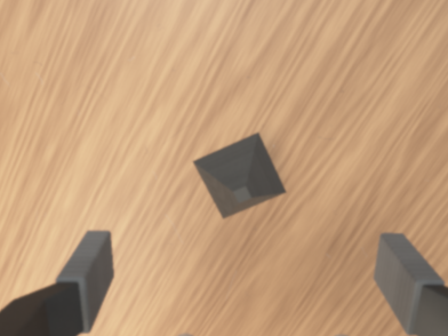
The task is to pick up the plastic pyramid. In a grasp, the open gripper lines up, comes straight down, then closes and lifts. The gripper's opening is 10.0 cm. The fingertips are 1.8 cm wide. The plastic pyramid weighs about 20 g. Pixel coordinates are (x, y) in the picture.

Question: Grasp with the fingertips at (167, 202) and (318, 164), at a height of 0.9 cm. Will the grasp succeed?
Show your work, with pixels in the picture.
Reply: Way in: clear.
The fingers overlap it by 1.5 cm from their tips.
They meet a corner or a slope.
That's too steep for friction to hold.
Answer: No
